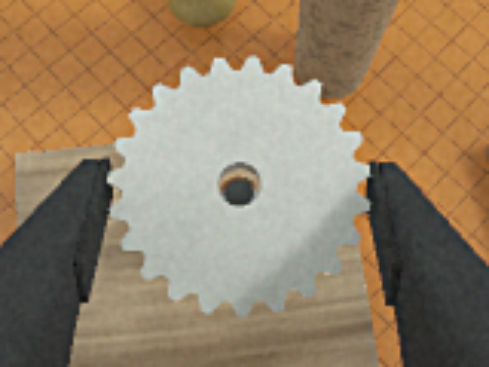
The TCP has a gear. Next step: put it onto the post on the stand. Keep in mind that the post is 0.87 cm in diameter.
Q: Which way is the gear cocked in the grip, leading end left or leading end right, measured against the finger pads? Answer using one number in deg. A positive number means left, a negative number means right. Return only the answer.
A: 0.0
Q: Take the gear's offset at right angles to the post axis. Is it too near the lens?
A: Yes
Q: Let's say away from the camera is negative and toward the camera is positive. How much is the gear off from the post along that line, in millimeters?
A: +1 mm
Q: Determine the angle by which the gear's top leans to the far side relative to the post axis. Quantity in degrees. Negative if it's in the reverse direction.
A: -11.6
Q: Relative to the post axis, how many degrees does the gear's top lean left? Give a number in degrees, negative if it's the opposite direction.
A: 0.4
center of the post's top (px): (238, 193)
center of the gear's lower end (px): (239, 189)
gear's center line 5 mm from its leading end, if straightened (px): (239, 182)
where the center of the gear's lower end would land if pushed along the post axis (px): (238, 198)
